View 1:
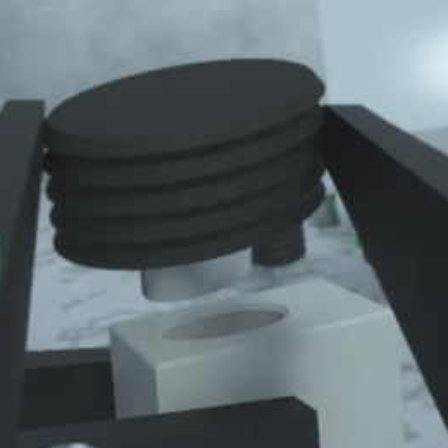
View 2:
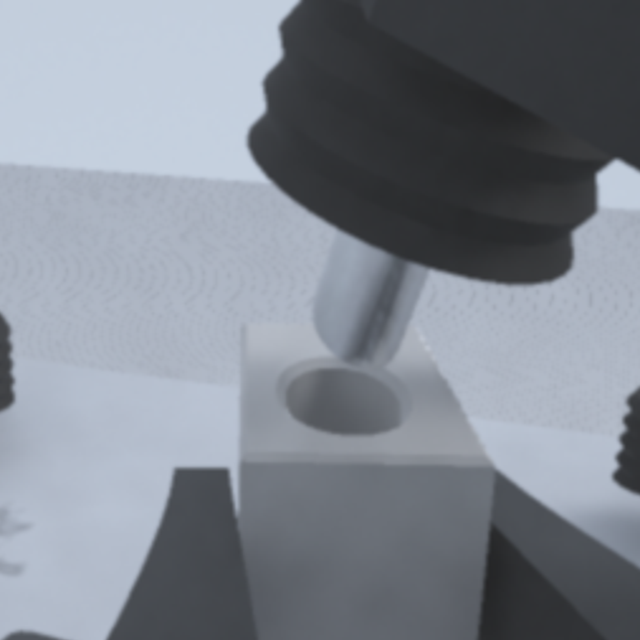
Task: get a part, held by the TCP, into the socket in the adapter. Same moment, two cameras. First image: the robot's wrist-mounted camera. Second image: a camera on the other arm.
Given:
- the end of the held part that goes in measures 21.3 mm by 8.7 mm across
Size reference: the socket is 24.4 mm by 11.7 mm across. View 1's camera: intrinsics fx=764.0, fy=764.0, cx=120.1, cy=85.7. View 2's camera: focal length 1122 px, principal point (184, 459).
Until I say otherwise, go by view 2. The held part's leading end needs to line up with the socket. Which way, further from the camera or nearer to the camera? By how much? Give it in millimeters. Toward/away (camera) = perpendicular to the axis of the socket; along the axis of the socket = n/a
further, 4.4 mm
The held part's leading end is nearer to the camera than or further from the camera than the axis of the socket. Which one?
nearer
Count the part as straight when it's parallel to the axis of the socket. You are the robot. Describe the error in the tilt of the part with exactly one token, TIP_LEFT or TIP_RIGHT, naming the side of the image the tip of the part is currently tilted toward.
TIP_LEFT
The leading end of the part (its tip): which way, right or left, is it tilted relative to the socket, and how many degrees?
Left, 16°
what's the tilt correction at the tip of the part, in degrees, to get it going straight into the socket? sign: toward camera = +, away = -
+6°
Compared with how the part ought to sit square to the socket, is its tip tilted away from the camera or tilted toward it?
Away from the camera
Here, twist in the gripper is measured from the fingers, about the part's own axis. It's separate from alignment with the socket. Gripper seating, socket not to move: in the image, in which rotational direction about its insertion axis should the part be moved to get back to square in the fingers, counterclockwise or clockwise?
Clockwise
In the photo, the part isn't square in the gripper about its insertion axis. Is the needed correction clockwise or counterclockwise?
Clockwise
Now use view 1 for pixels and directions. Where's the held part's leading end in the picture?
(198, 281)
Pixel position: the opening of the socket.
(223, 320)
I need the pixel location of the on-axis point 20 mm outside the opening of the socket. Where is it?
(215, 211)
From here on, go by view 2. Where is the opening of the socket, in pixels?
(342, 392)
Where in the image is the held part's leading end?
(352, 327)
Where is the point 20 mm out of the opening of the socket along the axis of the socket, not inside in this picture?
(353, 193)
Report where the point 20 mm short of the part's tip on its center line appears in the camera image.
(428, 122)
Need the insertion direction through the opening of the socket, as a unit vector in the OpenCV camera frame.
[0.00, 0.93, 0.36]
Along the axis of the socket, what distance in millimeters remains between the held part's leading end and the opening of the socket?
8.0 mm
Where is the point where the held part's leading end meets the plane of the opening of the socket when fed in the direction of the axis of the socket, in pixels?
(348, 405)
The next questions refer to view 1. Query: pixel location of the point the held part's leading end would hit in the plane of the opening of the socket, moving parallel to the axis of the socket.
(201, 325)
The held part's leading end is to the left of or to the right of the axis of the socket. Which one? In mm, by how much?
left, 3.9 mm
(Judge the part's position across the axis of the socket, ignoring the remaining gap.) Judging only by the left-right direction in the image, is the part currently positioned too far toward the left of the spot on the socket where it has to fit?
Yes
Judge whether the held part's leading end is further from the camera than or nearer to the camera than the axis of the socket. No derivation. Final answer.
nearer
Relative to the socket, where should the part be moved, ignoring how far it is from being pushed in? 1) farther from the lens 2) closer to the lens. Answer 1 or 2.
1
